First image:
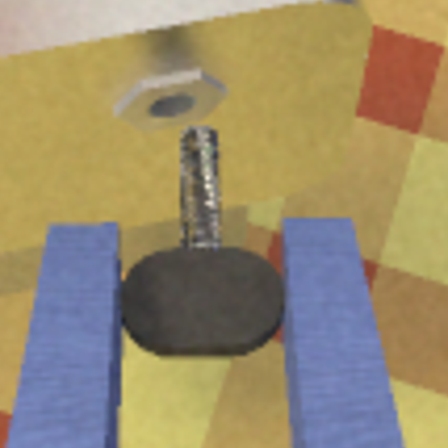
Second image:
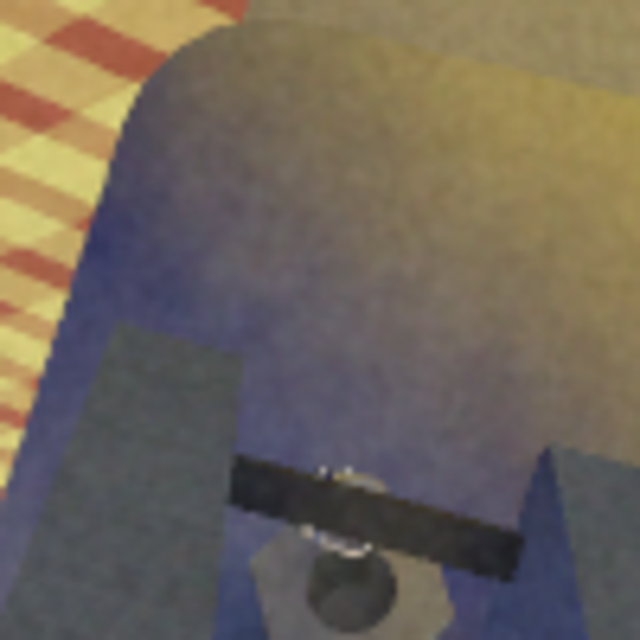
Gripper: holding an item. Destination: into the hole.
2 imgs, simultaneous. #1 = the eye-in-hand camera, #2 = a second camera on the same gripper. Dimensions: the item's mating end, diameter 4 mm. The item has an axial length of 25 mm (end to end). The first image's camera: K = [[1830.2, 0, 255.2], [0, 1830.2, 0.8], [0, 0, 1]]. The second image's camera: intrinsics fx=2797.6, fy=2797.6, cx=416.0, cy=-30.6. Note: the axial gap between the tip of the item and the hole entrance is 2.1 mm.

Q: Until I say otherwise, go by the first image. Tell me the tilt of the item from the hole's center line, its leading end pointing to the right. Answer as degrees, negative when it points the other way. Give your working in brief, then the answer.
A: Leading end at [198, 135]
20 mm back along its center line: [202, 308]
If it were straight, that would be at [243, 324]
The difference has a component of 36.0 px to the left
At about 10.71 px/mm, that's 36.0 / 10.71 = 3.4 mm
Its back end leans asin(3.4 / 20) = 10° that way, so its leading end points to the right
So: 10
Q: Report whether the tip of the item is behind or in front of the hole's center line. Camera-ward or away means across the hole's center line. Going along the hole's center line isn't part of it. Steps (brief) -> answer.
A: The first image: leading end at [198, 135], hole at [172, 106]
The second image: leading end at [326, 506], hole at [351, 587]
Let g be the gap along the axis, d the offset away from the first image's camera, and s the offset to the right in the first image
s ≈ 1.9 mm
In the first image it looks 3.5 mm out along the axis: 0.91 g + 0.42 d = 3.5
In the second image it looks 4.4 mm out along the axis: 0.22 g + 0.94 d + 0.26 s = 4.4
Solving: g = 2.2 mm, d = 3.6 mm
So: Behind
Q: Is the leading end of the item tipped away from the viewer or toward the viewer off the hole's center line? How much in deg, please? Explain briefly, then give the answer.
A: If it were straight, the item would be seen about 66° from end-on
It's seen about 52° from end-on
Its back end leans 66 - 52 = 14° toward the viewer, so its leading end points away from the viewer
So: 14° away
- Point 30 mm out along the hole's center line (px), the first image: [239, 399]
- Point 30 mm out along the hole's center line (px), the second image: [333, 436]
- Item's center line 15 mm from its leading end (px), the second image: [355, 513]
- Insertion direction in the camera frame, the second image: [0.00, 0.42, 0.91]
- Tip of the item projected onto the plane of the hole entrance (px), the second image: [327, 515]
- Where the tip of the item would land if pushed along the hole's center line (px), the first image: [194, 117]
